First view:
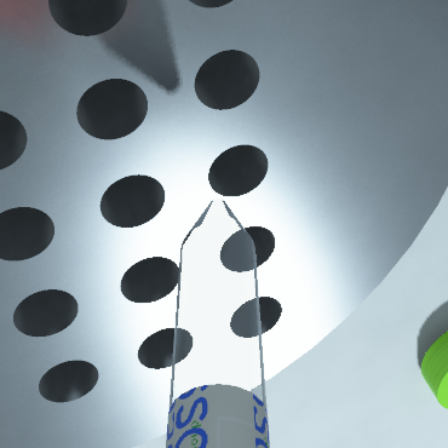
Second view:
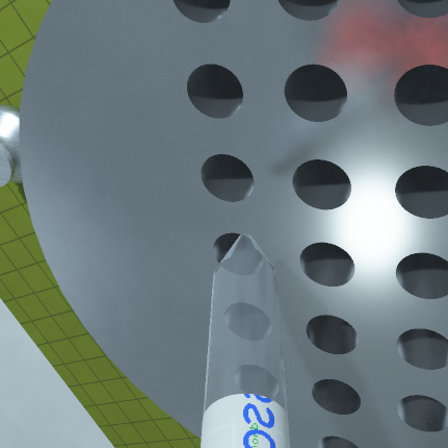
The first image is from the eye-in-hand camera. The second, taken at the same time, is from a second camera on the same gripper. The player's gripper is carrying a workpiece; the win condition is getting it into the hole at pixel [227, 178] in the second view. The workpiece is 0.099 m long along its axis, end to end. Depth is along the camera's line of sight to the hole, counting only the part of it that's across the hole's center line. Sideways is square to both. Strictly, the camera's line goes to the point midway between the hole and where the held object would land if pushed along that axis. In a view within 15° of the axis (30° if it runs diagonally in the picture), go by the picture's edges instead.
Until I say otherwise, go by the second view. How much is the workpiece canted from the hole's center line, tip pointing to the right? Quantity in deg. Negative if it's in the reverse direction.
-15
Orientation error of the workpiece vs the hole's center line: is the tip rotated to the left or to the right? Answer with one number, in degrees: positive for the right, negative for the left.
-15
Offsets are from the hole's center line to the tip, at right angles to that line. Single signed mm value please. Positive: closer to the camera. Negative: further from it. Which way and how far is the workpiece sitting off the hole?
-1.6
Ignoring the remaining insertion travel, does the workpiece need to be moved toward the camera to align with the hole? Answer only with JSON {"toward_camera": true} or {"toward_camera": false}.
{"toward_camera": true}
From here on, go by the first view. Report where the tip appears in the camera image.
(217, 205)
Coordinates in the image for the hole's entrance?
(238, 171)
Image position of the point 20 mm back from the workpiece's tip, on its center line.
(217, 273)
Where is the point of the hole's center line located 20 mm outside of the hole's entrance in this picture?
(265, 223)
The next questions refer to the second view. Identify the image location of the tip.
(245, 239)
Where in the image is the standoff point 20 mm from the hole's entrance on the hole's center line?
(203, 220)
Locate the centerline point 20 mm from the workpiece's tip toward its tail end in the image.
(245, 298)
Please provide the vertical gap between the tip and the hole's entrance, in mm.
17.4
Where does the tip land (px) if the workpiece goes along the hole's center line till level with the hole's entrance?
(261, 201)
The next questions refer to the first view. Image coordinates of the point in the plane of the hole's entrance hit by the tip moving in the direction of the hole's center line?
(198, 160)
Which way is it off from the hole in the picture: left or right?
Left
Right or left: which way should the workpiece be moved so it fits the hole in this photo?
right
